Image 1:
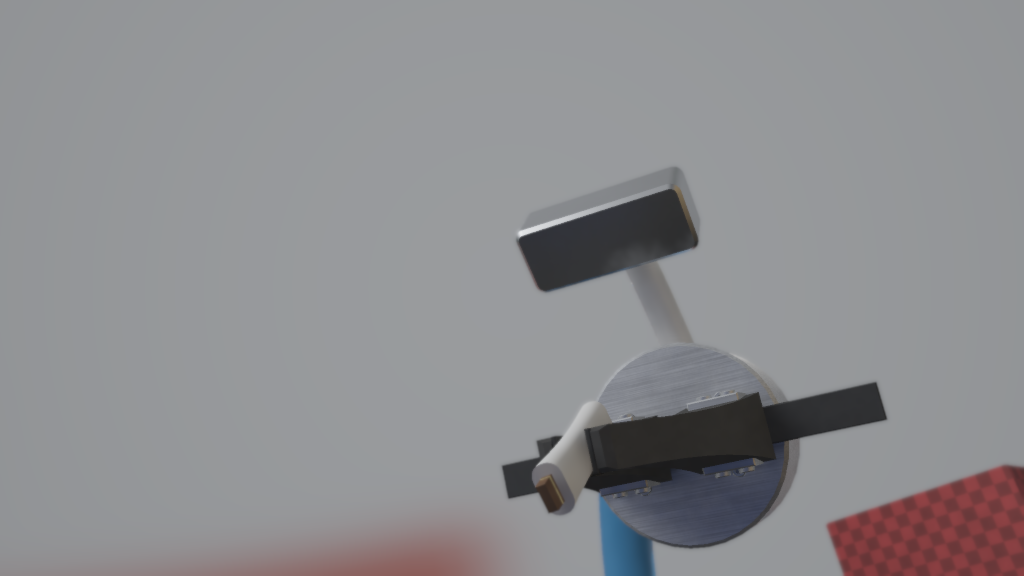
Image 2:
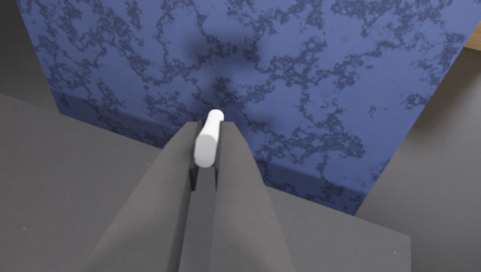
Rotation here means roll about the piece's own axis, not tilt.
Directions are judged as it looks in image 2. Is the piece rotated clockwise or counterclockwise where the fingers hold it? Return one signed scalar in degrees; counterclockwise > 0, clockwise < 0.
-8

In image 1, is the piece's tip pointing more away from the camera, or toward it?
Toward
